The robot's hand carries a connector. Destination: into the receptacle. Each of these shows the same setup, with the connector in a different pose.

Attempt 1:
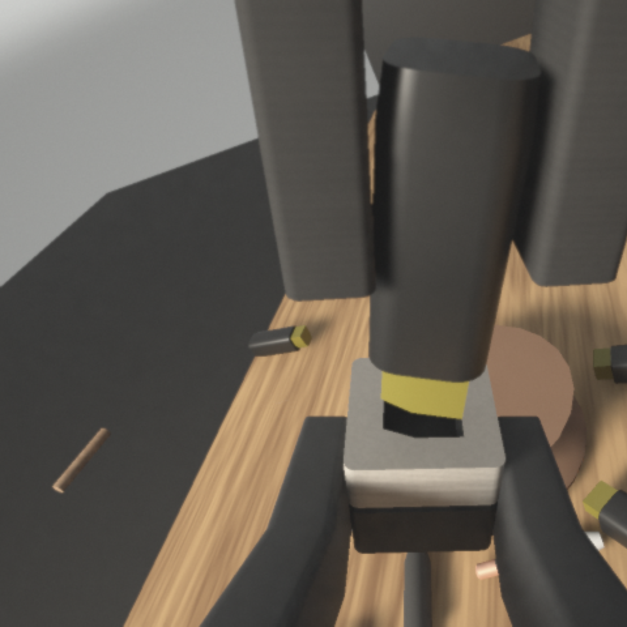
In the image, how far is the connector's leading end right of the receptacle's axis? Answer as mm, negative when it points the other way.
0
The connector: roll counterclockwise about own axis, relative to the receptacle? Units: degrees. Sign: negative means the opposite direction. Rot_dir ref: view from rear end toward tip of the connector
-8
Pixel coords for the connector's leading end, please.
x=424, y=384
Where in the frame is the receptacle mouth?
x=421, y=406
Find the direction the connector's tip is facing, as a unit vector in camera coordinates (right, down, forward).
[-0.07, 0.79, 0.61]
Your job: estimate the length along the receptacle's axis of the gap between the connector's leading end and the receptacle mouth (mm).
7 mm

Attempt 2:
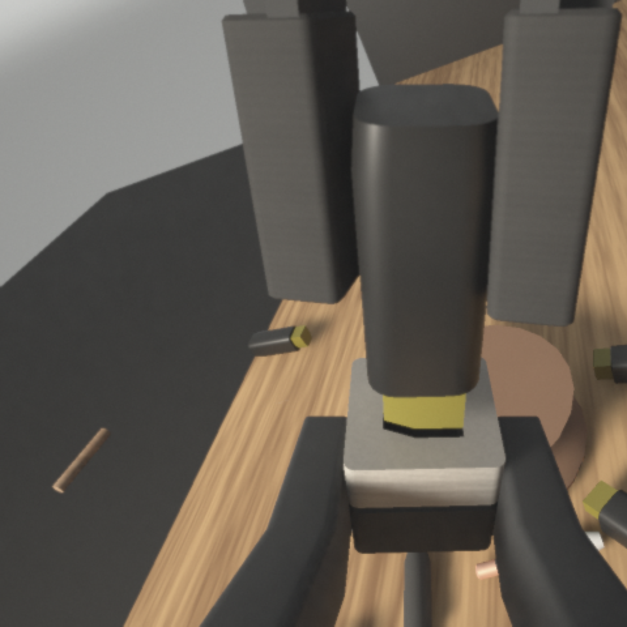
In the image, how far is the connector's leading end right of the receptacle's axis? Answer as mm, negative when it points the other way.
0
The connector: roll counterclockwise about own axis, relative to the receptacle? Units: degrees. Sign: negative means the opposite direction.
0
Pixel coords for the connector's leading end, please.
x=421, y=399
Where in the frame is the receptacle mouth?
x=421, y=406
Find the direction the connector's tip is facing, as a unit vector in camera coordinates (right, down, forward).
[0.00, 0.79, 0.61]
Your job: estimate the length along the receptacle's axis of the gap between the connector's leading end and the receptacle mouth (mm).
2 mm

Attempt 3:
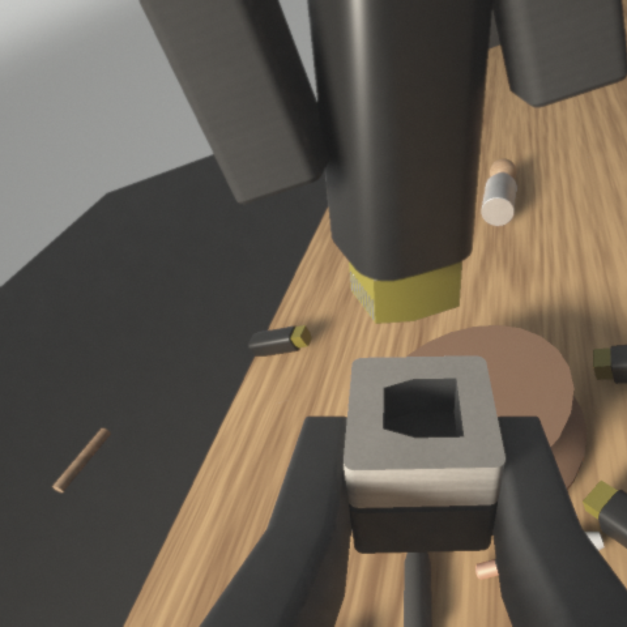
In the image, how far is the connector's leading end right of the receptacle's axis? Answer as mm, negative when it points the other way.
-3
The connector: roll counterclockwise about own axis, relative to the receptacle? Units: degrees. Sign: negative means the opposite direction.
+26
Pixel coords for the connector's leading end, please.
x=401, y=296
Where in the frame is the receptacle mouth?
x=421, y=406
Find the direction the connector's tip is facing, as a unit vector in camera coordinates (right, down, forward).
[0.00, 0.79, 0.62]
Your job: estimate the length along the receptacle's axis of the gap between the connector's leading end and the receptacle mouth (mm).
21 mm

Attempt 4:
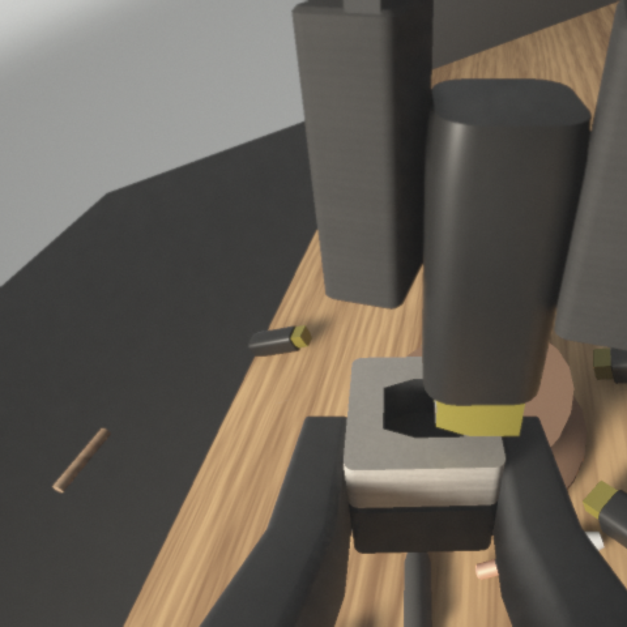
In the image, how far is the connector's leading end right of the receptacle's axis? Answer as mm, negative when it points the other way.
+8
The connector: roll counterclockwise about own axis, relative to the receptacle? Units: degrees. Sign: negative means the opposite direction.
-1
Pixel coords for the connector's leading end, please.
x=473, y=405
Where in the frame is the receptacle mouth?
x=421, y=406
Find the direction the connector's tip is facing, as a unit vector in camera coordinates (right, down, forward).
[0.00, 0.78, 0.63]
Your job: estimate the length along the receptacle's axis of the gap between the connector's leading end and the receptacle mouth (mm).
3 mm

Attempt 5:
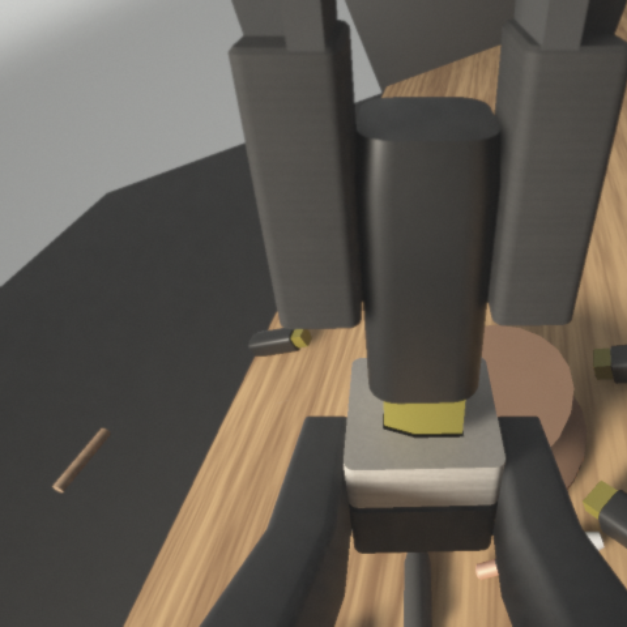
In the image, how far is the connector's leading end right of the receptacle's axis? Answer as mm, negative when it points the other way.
0
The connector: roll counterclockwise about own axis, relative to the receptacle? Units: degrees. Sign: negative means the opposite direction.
0
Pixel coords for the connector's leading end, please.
x=421, y=404
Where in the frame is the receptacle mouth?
x=421, y=406
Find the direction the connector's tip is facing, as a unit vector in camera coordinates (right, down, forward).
[0.00, 0.79, 0.62]
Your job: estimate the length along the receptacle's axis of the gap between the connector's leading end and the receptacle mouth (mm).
0 mm

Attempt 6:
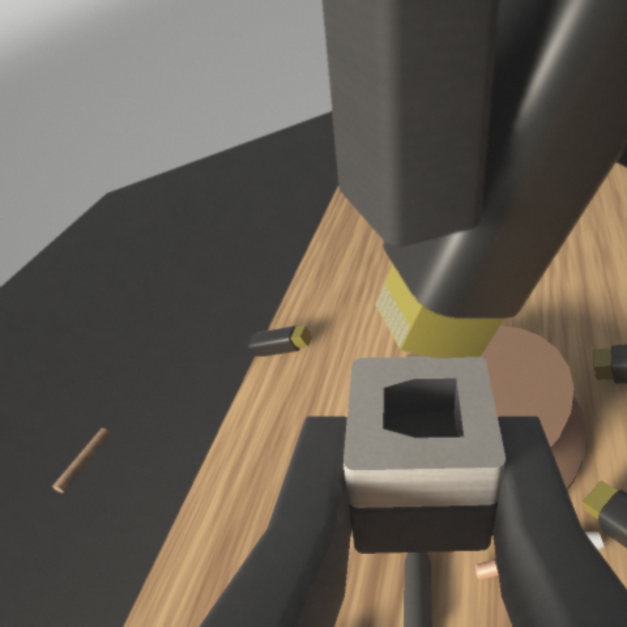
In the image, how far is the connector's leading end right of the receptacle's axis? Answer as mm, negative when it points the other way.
0
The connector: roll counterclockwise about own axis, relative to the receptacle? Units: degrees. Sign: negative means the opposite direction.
+24
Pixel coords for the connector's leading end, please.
x=424, y=327
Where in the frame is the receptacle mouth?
x=421, y=406
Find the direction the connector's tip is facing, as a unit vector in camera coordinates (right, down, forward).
[-0.37, 0.74, 0.56]
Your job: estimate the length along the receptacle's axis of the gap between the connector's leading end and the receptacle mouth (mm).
20 mm

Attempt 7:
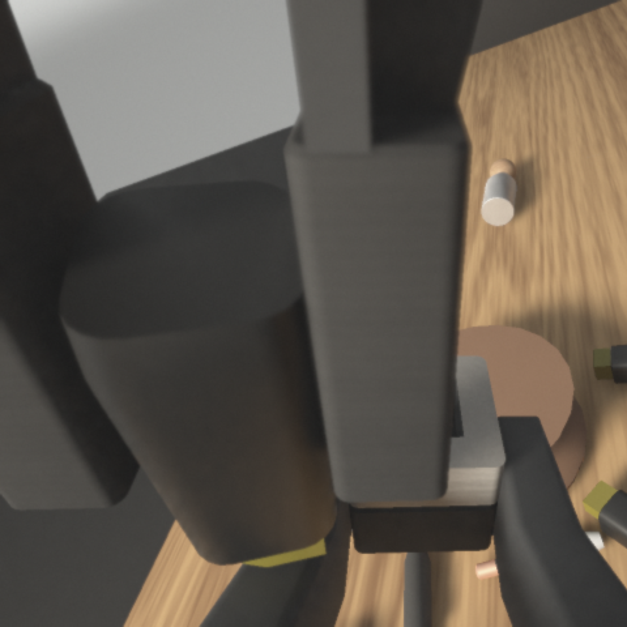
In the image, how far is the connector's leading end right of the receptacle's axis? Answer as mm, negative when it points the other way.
-24
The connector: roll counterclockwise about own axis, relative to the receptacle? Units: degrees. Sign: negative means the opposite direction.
+13
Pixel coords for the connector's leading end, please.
x=273, y=517
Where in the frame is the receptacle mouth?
x=421, y=406
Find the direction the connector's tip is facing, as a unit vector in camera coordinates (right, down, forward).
[-0.07, 0.67, 0.74]
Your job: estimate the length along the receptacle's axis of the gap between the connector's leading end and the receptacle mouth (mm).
1 mm

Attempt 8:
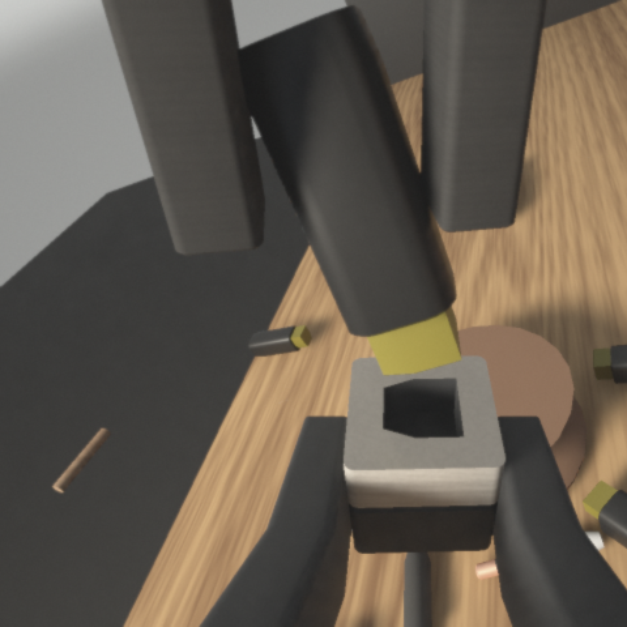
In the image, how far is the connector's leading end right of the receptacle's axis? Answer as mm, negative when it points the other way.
0
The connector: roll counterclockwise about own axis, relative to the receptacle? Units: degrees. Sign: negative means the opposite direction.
0
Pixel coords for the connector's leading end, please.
x=422, y=350
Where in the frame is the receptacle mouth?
x=421, y=406
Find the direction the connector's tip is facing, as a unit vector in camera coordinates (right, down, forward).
[0.32, 0.84, 0.43]
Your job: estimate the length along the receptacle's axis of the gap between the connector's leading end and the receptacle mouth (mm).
11 mm
